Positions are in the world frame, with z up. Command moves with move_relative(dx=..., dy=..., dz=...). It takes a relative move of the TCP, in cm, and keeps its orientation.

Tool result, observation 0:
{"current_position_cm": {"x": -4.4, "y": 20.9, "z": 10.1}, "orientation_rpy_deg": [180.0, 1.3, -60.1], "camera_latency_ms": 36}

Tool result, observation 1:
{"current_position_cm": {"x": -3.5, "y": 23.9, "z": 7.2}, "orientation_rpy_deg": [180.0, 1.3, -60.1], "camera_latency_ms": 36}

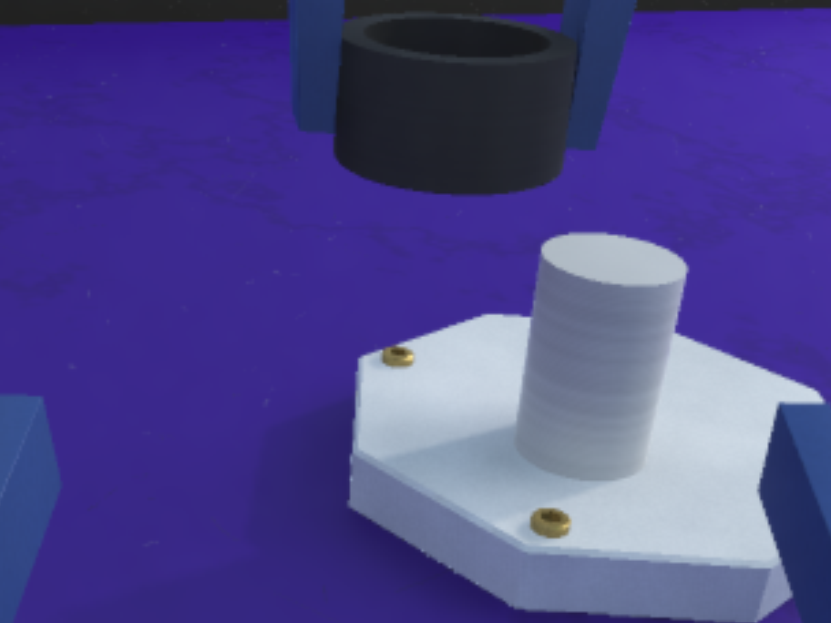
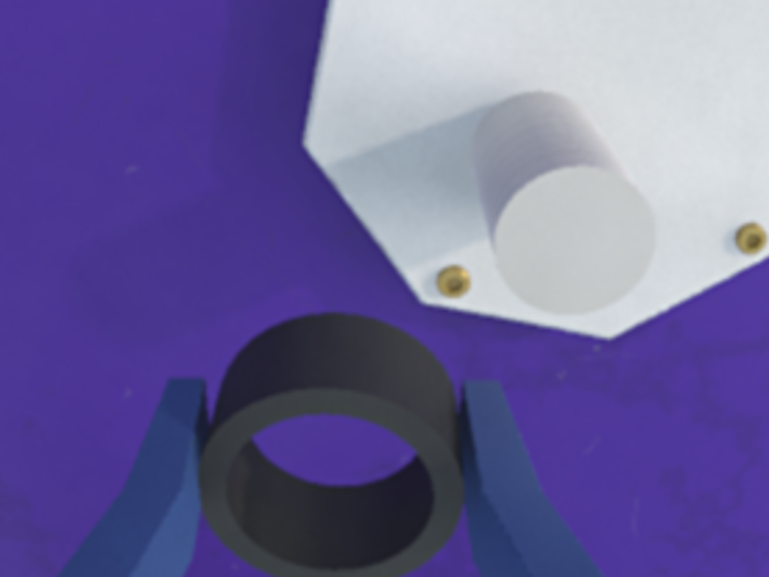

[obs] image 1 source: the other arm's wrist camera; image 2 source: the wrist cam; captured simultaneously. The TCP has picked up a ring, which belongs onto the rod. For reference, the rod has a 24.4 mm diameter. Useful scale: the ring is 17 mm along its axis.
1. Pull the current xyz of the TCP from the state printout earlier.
{"x": -3.5, "y": 23.9, "z": 7.2}
